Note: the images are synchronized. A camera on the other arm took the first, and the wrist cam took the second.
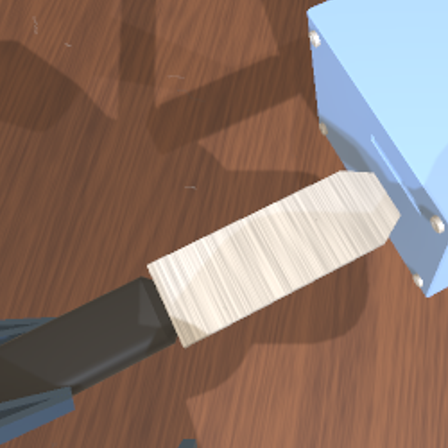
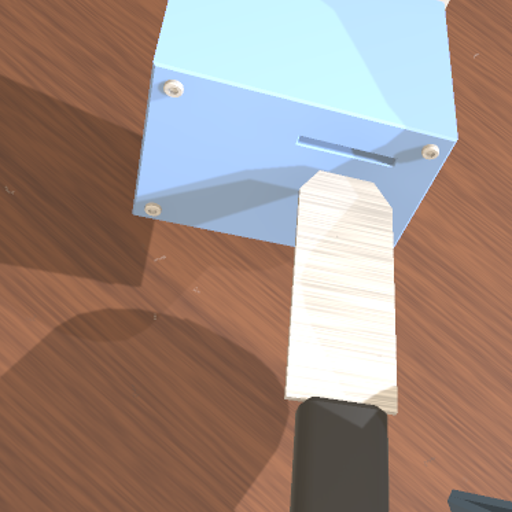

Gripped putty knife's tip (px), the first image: (387, 194)
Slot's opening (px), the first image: (395, 174)
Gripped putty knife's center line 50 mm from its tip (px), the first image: (223, 276)
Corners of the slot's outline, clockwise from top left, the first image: (372, 135), (421, 210), (420, 214), (372, 140)
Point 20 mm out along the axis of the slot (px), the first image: (331, 206)
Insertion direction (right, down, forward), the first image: [0.87, -0.45, 0.18]
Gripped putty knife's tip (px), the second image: (346, 177)
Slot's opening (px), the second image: (347, 151)
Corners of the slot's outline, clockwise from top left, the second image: (299, 136), (396, 159), (392, 166), (297, 144)
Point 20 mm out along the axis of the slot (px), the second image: (346, 210)
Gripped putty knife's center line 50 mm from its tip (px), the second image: (343, 340)
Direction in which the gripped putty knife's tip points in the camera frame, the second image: [-0.01, -0.81, 0.59]
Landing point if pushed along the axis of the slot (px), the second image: (346, 168)
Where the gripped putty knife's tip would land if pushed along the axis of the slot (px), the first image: (397, 188)

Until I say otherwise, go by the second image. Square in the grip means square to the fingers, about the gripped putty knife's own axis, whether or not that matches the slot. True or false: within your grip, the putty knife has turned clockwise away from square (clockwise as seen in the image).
True

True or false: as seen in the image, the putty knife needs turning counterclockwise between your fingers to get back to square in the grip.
True

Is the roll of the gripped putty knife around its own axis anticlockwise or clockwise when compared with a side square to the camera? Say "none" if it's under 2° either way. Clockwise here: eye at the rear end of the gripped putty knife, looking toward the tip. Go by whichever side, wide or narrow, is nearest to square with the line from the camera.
Clockwise

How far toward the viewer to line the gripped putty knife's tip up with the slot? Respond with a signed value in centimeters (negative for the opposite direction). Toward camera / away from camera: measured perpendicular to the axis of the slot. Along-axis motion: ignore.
+0.6

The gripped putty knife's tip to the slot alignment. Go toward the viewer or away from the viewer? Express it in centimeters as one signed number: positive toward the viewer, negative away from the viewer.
+0.6

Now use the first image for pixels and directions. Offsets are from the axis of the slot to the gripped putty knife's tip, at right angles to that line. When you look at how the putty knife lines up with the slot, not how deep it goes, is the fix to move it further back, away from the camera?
No

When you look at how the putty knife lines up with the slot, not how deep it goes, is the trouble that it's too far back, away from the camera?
Yes
